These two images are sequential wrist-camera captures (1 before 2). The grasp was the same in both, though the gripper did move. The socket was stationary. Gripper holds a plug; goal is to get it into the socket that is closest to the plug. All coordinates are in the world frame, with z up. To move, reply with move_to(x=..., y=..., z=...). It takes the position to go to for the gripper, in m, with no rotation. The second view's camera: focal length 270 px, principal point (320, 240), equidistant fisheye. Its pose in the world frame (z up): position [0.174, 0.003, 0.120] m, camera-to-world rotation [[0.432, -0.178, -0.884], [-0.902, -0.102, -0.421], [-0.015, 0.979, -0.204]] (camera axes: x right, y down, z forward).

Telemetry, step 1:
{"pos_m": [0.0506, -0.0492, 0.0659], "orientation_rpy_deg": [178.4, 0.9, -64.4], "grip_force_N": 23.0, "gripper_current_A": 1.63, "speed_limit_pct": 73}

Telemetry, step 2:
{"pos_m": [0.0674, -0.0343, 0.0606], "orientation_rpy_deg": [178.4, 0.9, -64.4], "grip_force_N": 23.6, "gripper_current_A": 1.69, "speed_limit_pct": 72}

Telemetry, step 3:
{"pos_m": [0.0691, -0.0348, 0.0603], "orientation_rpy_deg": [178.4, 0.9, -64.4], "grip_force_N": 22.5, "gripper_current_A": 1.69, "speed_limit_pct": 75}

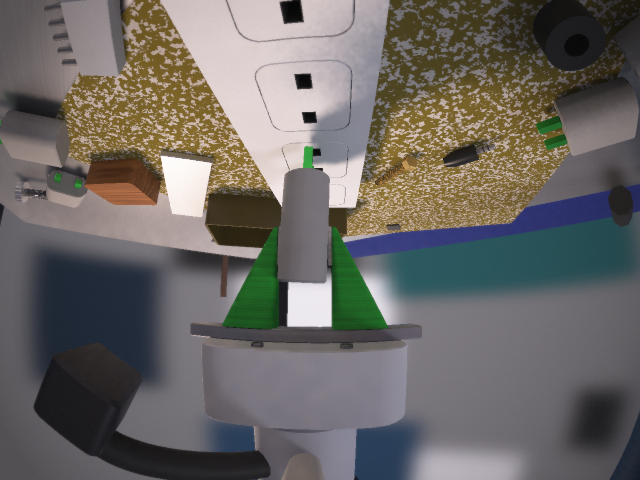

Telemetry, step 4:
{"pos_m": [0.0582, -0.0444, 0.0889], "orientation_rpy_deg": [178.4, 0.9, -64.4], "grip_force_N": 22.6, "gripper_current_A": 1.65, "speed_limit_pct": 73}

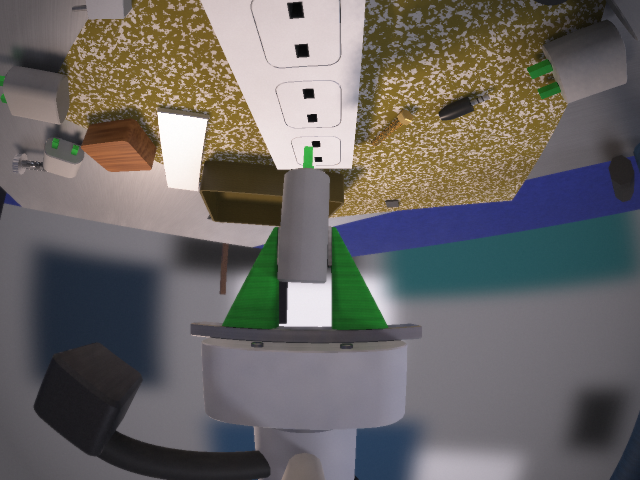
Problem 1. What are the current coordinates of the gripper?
[0.0582, -0.0444, 0.0889]

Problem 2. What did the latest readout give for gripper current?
1.65 A
